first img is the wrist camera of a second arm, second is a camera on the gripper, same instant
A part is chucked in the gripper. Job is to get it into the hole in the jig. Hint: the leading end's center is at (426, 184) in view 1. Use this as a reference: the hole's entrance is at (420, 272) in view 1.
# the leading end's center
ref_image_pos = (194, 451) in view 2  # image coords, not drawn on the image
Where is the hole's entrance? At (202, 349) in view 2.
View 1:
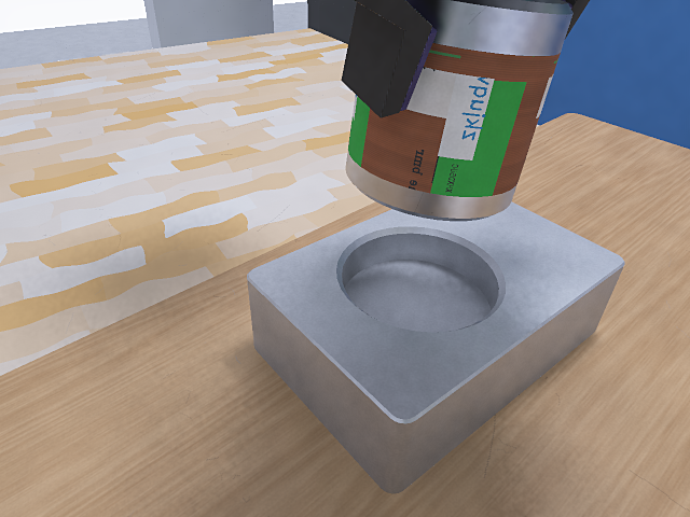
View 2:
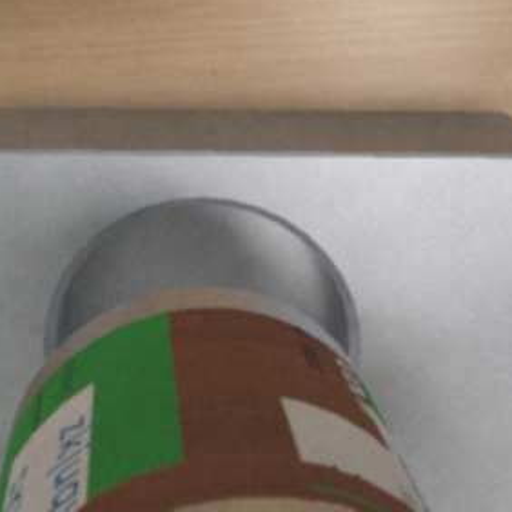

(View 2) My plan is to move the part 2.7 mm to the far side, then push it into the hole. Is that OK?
Not yet. Tilt the part's back end 7° left, pivoting on its leading end. Then make that move, and push it straight in.
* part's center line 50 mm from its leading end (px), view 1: (464, 18)
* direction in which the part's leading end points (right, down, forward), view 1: [-0.13, 0.84, 0.52]
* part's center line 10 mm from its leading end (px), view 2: (200, 496)
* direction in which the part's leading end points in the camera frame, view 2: [-0.13, -0.18, 0.98]
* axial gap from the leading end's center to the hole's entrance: 34.9 mm
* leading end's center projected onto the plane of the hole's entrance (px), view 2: (202, 336)
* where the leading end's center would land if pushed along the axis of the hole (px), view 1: (415, 268)

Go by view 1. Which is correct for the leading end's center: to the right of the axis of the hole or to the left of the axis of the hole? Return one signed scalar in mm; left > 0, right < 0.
2.0

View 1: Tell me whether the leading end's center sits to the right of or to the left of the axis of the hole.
left
